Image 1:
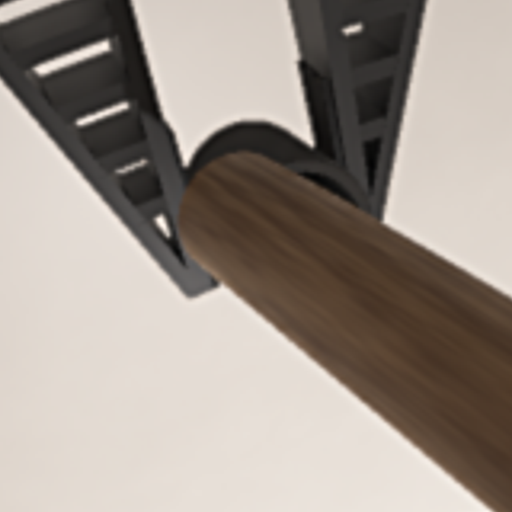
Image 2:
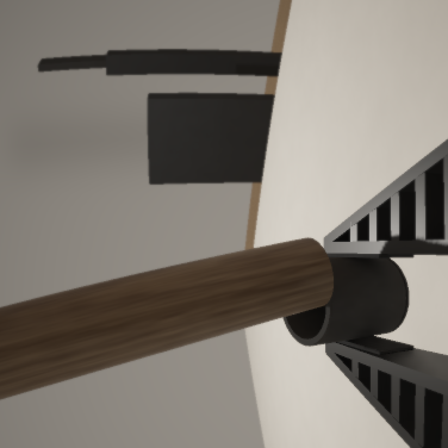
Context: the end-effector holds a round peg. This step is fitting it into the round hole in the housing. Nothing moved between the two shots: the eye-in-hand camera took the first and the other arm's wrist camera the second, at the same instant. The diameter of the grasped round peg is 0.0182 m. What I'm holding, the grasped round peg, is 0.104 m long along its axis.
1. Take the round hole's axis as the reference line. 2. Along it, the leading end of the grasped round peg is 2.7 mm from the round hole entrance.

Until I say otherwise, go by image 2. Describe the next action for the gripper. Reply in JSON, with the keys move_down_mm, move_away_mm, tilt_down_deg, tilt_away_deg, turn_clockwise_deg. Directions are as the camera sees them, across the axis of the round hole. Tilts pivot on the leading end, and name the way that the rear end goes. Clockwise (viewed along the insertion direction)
{"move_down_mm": 7.9, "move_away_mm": 9.0, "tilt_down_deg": -9, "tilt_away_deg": -5, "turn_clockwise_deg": 0}
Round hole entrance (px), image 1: x=300, y=235
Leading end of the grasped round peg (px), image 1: x=236, y=212
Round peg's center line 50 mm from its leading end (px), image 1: x=433, y=350
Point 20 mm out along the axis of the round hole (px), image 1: x=346, y=281
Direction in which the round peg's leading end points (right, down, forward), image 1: [-0.57, -0.47, 0.68]
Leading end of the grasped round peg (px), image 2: x=312, y=272
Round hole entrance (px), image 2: x=303, y=302
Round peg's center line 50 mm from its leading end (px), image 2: x=123, y=319
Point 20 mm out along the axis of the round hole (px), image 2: x=239, y=309
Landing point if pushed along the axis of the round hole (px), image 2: x=321, y=271
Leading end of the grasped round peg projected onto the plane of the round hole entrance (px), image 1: x=231, y=207
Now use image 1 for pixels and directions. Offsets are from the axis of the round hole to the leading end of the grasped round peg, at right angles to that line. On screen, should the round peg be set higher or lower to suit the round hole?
lower
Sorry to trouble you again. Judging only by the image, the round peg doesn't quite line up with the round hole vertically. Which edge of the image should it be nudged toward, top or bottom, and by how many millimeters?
Bottom, 6.2 mm
